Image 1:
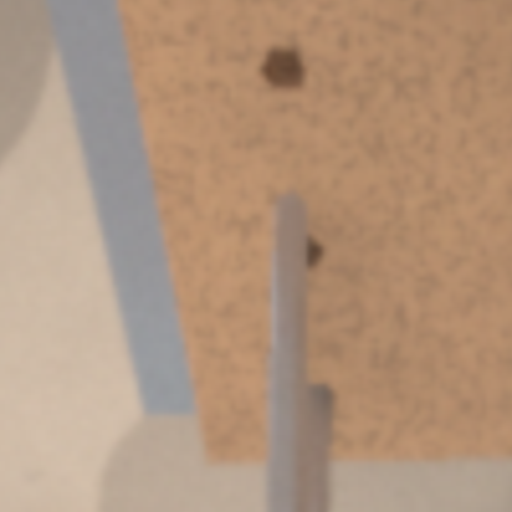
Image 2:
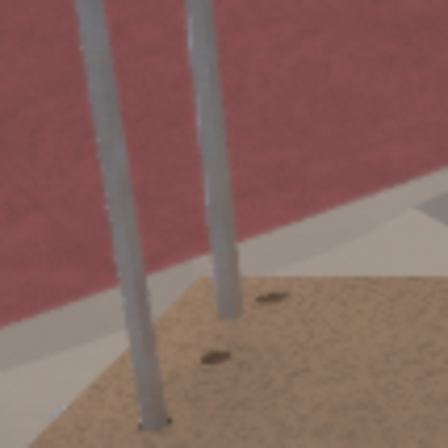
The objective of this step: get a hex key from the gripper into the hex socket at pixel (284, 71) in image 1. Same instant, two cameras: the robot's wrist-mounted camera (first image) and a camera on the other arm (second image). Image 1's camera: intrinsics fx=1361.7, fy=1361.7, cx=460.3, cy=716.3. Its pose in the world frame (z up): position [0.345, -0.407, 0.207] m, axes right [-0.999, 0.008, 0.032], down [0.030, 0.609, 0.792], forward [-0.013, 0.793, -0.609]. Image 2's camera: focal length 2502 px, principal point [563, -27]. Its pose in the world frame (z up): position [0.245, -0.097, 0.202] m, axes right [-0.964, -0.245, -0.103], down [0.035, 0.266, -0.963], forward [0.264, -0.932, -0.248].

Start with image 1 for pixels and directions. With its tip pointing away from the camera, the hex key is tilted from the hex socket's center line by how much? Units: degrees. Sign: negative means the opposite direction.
1
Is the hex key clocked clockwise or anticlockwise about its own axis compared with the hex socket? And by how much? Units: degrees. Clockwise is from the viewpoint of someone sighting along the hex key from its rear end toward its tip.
Unclear from this view: probably between 5° clockwise and 28° anticlockwise. I'd look again from closer, or from another side.
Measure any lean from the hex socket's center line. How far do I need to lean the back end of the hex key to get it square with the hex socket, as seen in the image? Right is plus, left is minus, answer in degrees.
-2°
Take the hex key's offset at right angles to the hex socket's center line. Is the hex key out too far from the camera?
Yes
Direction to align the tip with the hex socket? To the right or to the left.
left
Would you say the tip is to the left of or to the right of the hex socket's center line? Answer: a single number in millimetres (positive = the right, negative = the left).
1.5
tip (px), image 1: [290, 205]
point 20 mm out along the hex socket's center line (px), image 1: [271, 209]
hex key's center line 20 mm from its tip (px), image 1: [289, 348]
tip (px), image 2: [231, 316]
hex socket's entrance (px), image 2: [271, 297]
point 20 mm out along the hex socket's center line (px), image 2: [248, 135]
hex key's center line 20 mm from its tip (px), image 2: [213, 148]
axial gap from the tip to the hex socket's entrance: 2.2 mm
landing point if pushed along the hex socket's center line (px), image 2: [233, 334]
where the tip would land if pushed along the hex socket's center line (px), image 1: [291, 191]
